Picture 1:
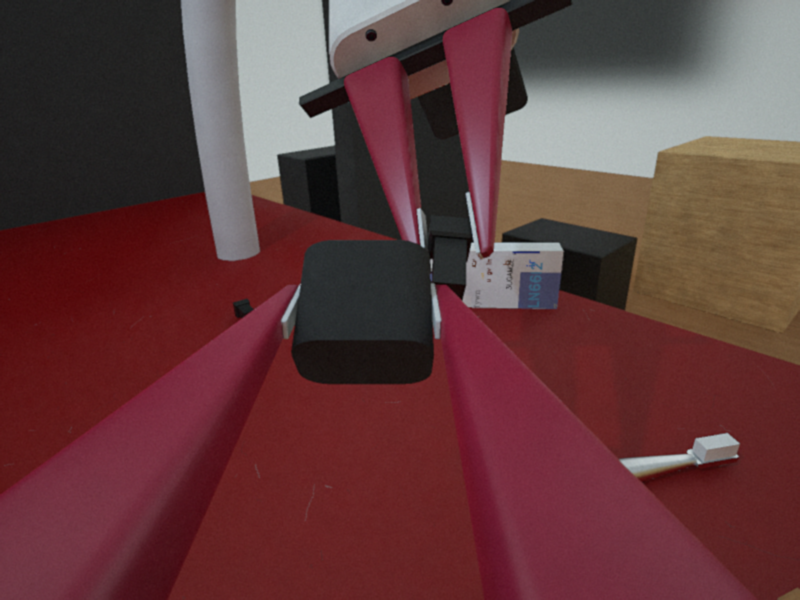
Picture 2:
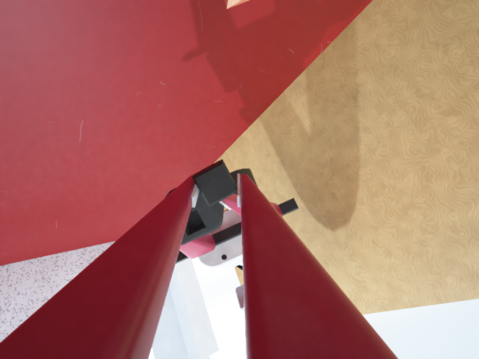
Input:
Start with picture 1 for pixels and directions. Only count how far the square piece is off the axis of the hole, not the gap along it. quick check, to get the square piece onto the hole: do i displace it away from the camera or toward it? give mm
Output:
toward the camera, 19.8 mm

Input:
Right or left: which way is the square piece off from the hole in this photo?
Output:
It's off to the right.

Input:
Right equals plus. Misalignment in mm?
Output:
23.2 mm

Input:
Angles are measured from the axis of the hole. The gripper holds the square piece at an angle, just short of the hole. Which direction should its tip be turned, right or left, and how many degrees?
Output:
Right, 5 degrees

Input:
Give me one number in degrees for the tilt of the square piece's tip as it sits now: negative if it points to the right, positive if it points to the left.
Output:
+5°

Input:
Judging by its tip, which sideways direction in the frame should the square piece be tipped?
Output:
Right

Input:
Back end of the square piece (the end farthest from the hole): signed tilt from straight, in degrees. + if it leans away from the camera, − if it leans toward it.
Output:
2°
